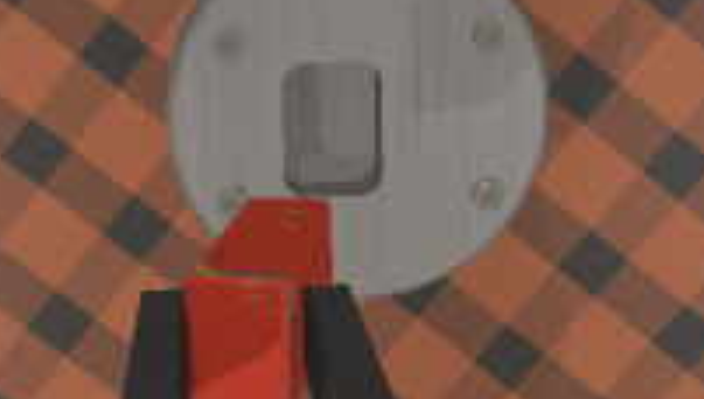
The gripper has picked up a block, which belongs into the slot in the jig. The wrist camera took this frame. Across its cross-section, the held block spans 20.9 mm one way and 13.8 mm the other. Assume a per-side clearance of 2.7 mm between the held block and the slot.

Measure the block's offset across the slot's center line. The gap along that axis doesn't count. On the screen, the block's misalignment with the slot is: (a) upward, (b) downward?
(b) downward
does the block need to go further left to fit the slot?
no
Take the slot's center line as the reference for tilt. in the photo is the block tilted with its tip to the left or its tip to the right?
right
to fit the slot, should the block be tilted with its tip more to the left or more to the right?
left
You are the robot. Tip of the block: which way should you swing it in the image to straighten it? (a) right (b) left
b
